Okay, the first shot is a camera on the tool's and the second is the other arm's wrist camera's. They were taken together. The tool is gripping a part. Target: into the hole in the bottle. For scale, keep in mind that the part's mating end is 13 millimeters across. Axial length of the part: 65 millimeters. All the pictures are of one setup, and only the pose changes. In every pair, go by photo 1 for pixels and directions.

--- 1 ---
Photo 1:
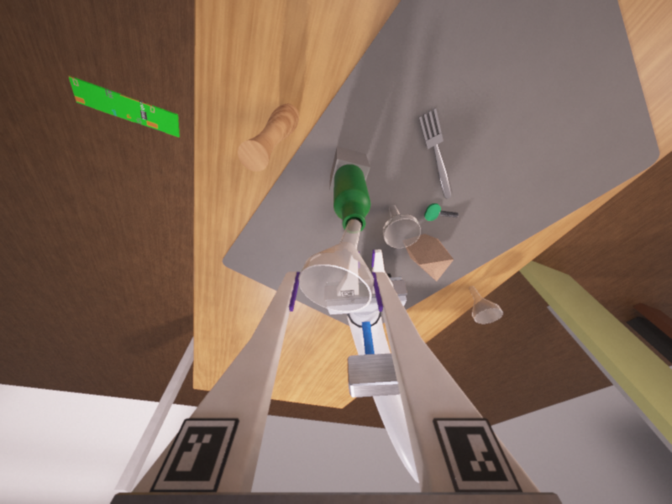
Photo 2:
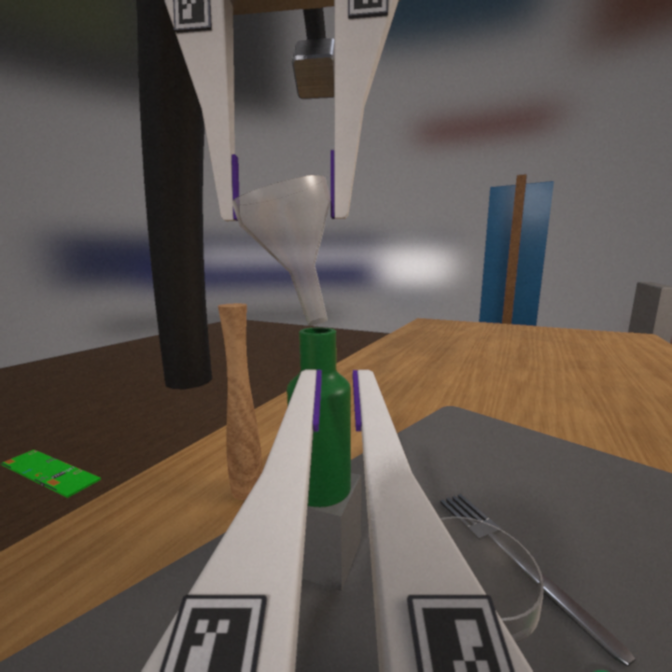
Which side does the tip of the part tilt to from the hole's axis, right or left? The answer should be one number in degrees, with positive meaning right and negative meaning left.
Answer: 15
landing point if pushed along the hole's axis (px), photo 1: [354, 222]
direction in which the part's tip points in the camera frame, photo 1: [0.24, -0.68, 0.69]

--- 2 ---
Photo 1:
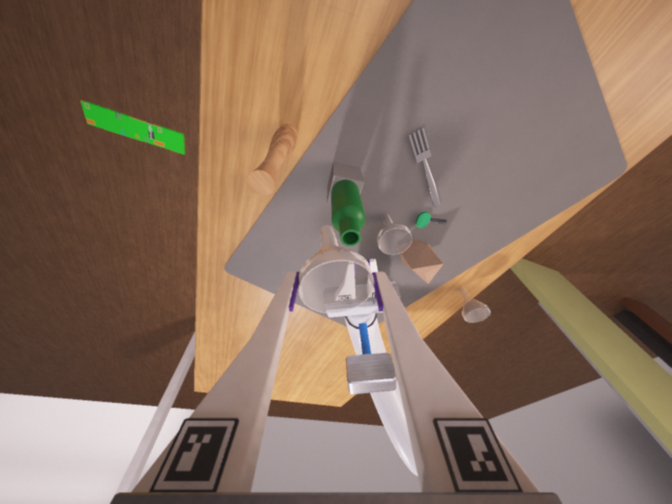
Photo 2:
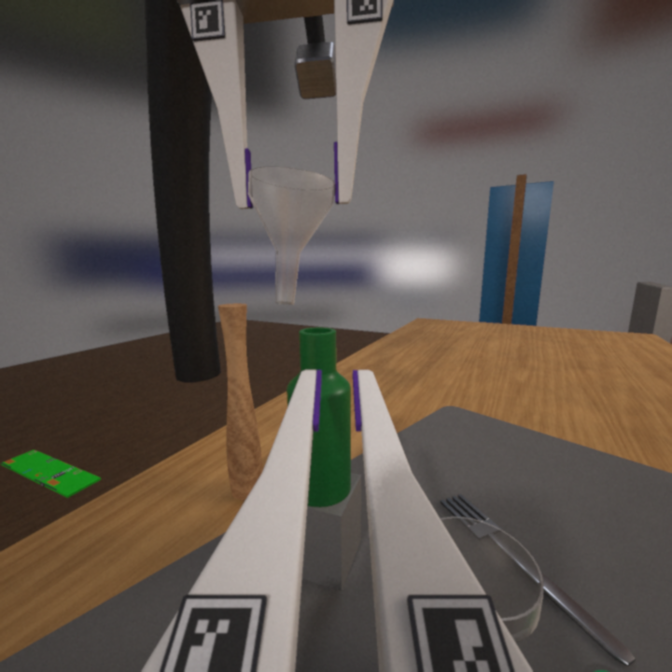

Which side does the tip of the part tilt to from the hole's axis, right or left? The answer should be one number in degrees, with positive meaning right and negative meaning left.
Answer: -6
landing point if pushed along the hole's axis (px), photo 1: [326, 222]
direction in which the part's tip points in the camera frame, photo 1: [-0.13, -0.60, 0.79]

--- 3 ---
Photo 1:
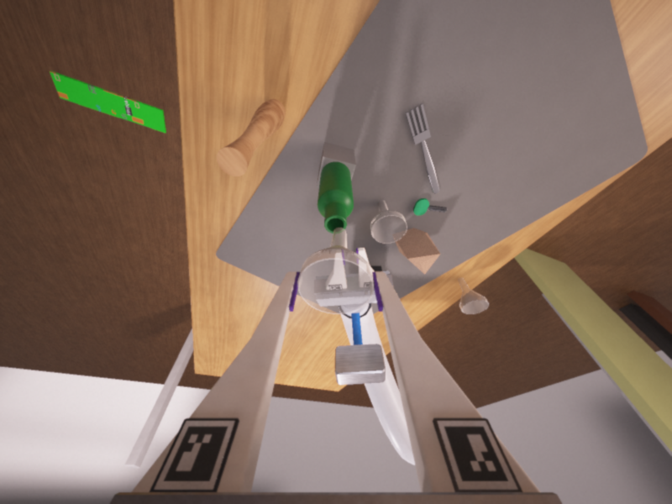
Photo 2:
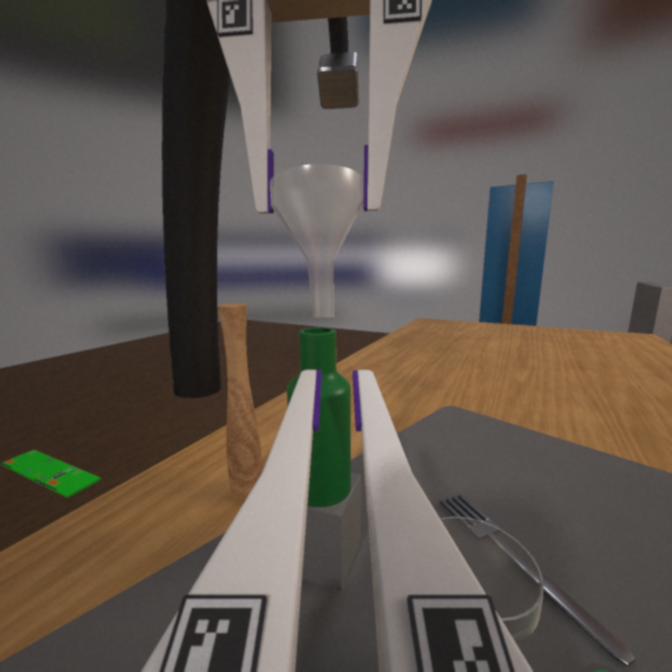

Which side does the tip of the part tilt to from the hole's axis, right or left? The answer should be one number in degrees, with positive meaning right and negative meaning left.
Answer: 3
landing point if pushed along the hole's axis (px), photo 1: [339, 227]
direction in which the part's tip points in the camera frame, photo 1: [0.05, -0.57, 0.82]

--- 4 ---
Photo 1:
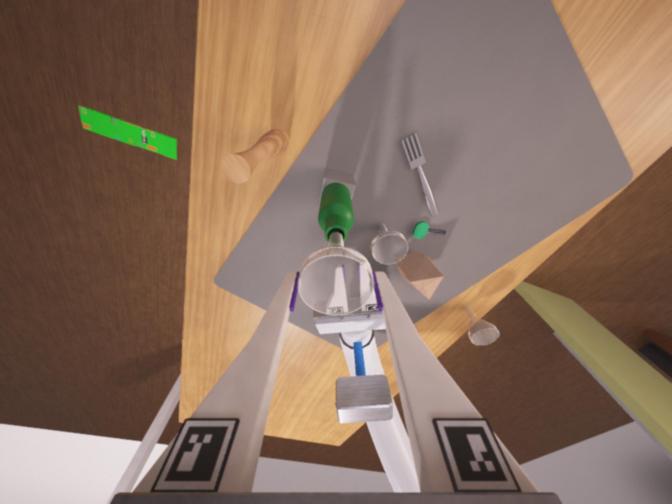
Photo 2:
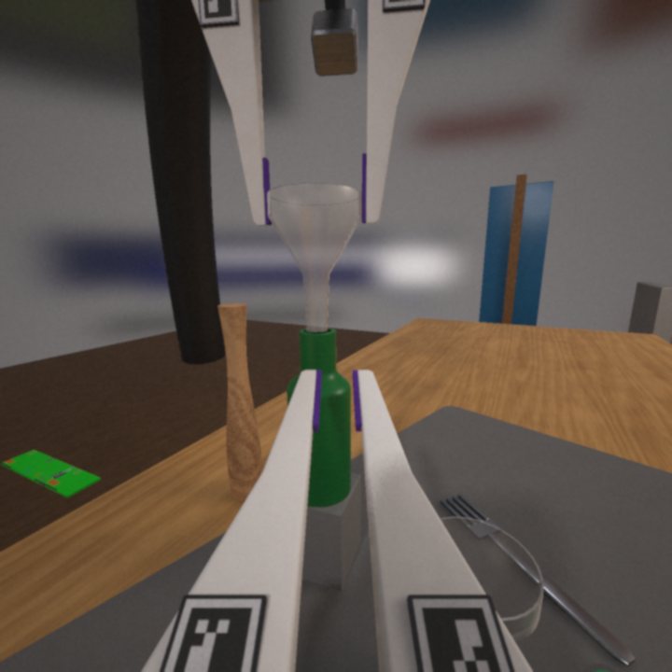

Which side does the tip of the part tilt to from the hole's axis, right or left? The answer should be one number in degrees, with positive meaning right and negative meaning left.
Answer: 0
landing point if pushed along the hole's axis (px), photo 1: [336, 237]
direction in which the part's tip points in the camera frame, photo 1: [0.00, -0.50, 0.87]
